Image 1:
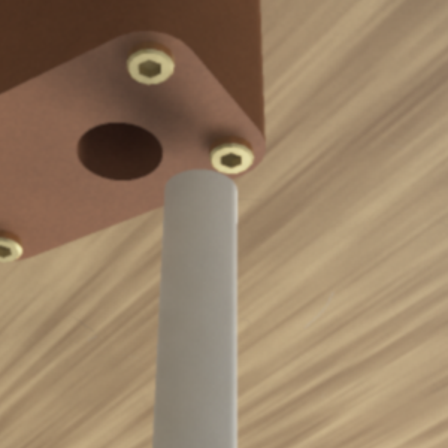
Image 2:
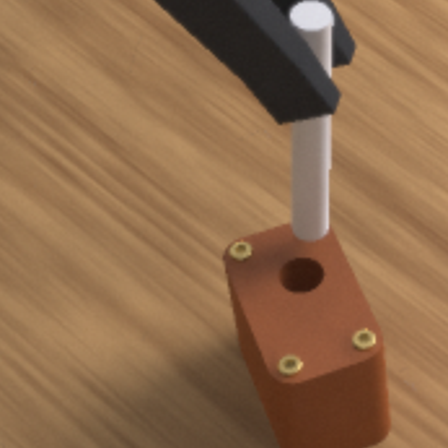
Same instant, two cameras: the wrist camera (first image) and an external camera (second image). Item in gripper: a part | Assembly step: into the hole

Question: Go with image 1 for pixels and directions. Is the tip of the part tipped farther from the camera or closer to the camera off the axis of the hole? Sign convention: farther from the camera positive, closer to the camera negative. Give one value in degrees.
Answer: -5
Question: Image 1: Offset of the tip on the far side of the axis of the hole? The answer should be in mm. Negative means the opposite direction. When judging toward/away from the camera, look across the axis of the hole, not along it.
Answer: -0.3
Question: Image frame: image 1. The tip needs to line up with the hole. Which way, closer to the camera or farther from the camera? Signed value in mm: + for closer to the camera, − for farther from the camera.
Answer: -0.3
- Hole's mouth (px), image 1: (119, 152)
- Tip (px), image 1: (200, 190)
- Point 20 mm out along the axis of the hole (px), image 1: (110, 262)
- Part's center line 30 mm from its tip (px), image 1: (195, 386)
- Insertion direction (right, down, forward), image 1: [0.09, -0.75, 0.66]
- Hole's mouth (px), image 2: (301, 275)
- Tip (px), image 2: (310, 226)
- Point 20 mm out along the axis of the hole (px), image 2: (295, 228)
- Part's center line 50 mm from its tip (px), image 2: (310, 105)
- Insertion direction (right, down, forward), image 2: [-0.02, 0.67, 0.74]
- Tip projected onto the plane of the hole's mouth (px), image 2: (312, 242)
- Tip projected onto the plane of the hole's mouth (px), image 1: (201, 154)
